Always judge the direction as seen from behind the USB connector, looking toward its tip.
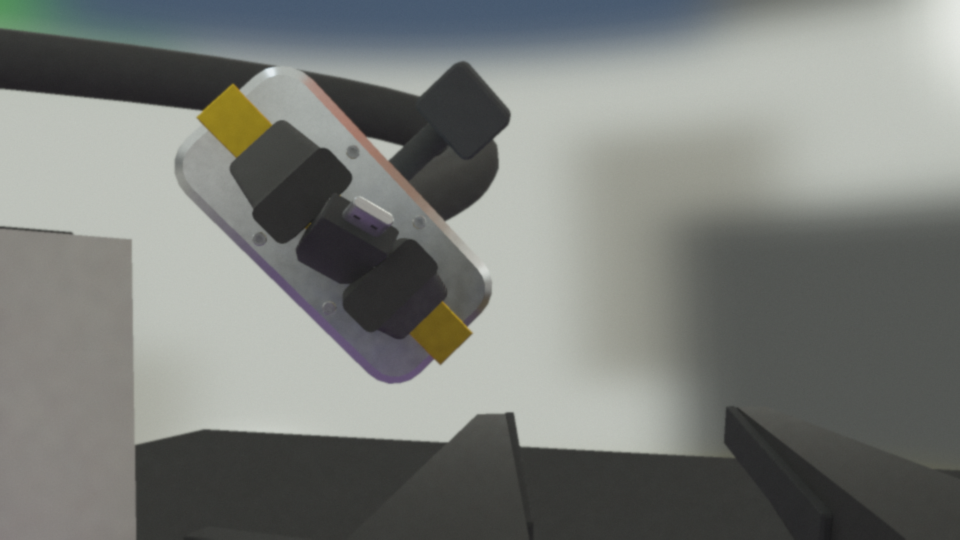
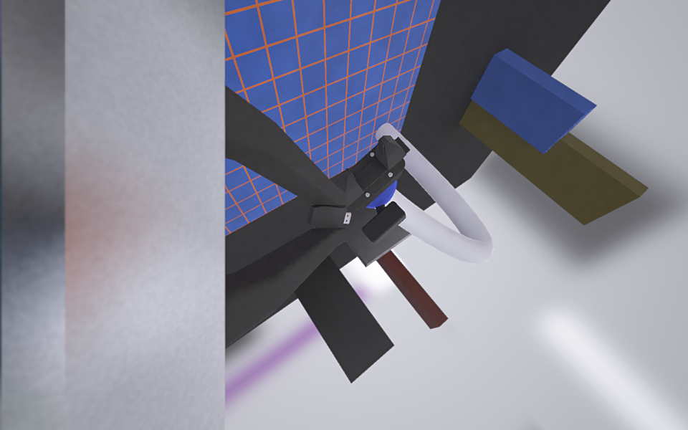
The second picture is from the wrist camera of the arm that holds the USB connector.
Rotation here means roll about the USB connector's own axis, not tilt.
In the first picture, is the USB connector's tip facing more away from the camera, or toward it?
Toward
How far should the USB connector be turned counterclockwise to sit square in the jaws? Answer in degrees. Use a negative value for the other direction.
+16.5
